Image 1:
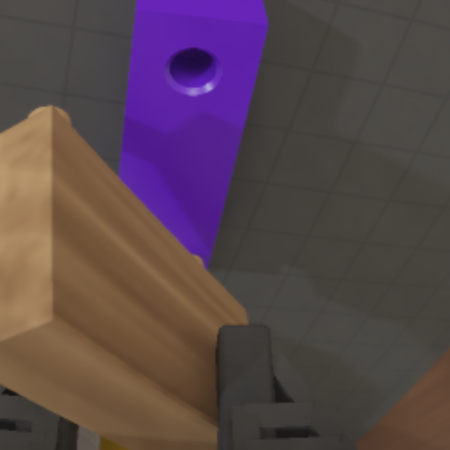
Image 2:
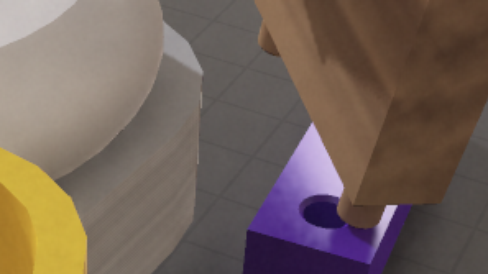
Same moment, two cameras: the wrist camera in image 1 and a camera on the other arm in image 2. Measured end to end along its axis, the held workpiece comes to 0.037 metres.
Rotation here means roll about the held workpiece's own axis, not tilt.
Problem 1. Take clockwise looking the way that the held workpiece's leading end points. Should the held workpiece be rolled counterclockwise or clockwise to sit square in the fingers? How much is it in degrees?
29° clockwise
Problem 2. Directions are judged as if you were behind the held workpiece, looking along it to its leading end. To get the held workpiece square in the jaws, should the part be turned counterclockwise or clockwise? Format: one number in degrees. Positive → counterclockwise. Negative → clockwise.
-29
